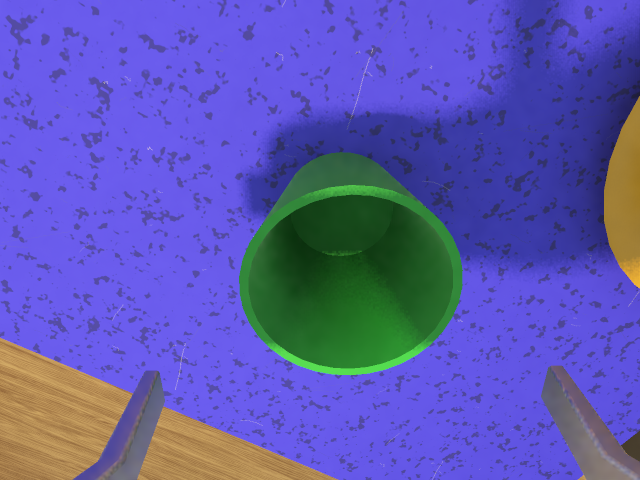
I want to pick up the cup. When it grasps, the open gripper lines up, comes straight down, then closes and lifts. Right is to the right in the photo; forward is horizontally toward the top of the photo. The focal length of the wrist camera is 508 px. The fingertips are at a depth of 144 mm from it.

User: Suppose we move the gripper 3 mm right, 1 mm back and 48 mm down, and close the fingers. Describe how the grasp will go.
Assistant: The fingers miss it, and close on air.

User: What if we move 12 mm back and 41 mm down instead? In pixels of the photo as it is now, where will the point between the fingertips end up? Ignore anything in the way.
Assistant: (345, 330)

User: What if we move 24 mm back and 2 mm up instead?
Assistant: (351, 448)

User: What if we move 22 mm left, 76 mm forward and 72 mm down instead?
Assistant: (280, 64)

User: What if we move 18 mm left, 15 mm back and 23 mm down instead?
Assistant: (293, 370)

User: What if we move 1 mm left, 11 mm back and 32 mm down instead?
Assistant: (344, 343)

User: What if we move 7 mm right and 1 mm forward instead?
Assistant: (378, 382)

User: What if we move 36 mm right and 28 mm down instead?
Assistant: (456, 323)

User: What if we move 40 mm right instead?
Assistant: (495, 383)
